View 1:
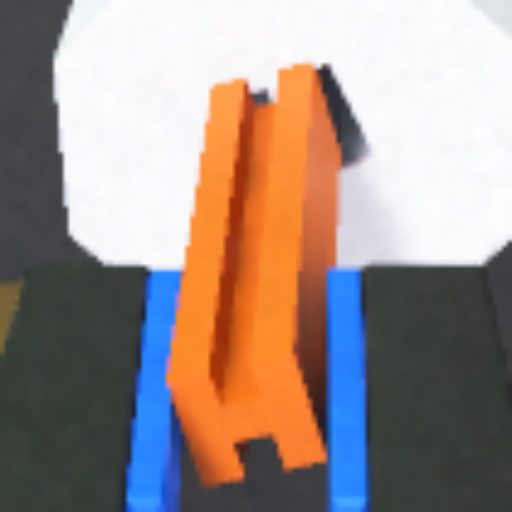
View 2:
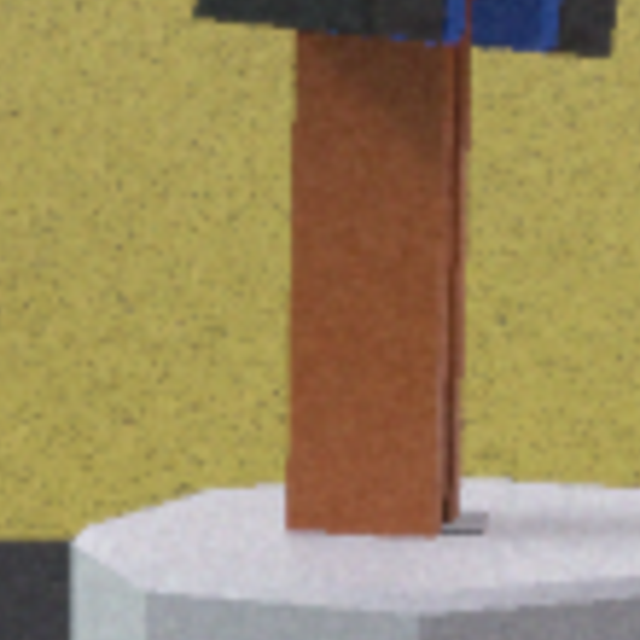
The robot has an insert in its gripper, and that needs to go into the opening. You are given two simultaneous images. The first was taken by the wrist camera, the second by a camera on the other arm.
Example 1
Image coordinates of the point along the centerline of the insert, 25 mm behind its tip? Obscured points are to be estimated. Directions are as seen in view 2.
(383, 122)
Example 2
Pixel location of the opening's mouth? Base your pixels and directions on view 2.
(408, 522)
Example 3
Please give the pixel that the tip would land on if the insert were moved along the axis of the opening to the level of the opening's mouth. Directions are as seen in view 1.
(276, 117)
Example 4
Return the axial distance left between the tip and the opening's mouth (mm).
0 mm
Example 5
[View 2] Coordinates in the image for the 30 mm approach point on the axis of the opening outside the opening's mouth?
(407, 44)
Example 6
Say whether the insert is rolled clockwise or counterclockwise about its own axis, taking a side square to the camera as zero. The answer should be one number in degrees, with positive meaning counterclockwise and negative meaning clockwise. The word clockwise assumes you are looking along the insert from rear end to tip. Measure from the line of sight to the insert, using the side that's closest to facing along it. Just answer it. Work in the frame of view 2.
-11.8
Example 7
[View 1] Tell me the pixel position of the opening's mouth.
(302, 130)
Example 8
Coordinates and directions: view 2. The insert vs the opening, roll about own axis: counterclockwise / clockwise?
clockwise
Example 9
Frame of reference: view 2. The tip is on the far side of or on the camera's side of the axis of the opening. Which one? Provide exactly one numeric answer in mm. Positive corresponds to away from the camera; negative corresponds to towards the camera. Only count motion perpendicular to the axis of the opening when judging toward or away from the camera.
-1
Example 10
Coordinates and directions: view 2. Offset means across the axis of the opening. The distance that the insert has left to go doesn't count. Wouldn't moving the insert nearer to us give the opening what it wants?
No
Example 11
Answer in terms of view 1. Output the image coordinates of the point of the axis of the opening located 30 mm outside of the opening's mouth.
(287, 304)
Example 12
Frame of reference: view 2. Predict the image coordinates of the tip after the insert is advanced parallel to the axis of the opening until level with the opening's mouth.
(374, 526)
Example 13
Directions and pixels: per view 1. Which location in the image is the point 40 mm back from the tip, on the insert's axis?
(251, 373)
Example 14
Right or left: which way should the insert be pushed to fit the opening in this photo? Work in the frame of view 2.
It should be pushed to the right.
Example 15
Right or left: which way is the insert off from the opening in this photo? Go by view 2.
It's off to the left.
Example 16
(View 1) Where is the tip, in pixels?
(276, 118)
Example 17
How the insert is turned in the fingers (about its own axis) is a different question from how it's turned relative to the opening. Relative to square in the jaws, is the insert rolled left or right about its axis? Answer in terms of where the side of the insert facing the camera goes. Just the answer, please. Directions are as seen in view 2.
right
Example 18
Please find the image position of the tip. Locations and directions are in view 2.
(374, 523)
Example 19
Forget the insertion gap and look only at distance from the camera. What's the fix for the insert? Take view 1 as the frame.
Move it away from the camera.
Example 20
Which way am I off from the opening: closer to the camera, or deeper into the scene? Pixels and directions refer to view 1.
Closer to the camera.
